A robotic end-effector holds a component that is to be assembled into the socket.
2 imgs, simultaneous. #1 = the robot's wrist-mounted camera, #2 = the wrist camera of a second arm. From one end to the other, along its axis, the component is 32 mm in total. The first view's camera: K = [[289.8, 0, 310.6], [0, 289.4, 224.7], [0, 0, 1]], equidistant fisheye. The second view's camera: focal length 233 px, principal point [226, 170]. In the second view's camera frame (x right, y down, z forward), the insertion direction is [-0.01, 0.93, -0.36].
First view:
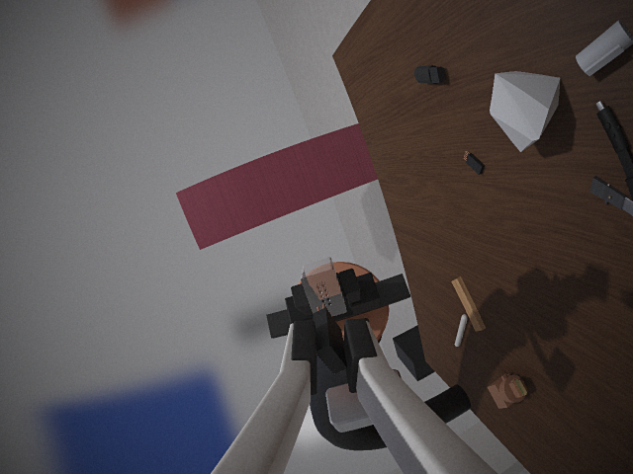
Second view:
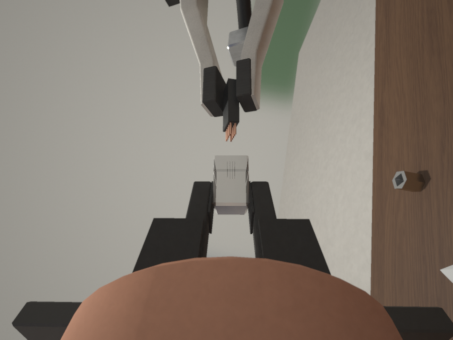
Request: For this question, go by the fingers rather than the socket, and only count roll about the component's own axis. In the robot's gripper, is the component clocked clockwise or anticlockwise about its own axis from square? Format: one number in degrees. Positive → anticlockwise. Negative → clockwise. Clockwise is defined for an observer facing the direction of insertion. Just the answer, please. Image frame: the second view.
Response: 31

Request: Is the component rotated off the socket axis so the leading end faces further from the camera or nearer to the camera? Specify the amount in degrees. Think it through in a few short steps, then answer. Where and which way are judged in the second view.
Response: Leading end at [230, 137]
30 mm back along its center line: [230, 88]
If it were straight, that would be at [230, 92]
The difference has a component of 3.7 px nearer to the camera
At about 1.18 px/mm, that's 3.7 / 1.18 = 3.1 mm
Its rear end leans asin(3.1 / 30) = 6° that way, so its leading end points further from the camera
=> further, 6°

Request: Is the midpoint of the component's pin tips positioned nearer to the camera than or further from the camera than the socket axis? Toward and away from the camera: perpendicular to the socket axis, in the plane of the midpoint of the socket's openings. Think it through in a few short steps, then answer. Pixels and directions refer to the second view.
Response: The second view: leading end at [230, 137], socket at [231, 165]
The first view: leading end at [326, 314], socket at [324, 295]
Let g be the gap along the axis, d the offset away from the second view's camera, and s the offset to the right in the second view
s ≈ -0.2 mm
In the second view it looks 14.5 mm out along the axis: 0.93 g - 0.38 d = 14.5
In the first view it looks 8.3 mm out along the axis: 0.38 g - 0.9 d - 0.22 s = 8.3
Solving: g = 14.3 mm, d = -3.1 mm
=> nearer

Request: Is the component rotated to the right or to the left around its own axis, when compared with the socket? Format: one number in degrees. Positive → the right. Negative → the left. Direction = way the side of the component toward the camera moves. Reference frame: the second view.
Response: 13
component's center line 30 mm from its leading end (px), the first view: [331, 357]
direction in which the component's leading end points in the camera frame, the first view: [-0.01, -0.24, 0.97]
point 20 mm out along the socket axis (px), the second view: [231, 131]
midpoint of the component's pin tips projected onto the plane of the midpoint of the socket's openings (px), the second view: [230, 162]
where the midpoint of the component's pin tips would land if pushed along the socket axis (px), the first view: [325, 301]
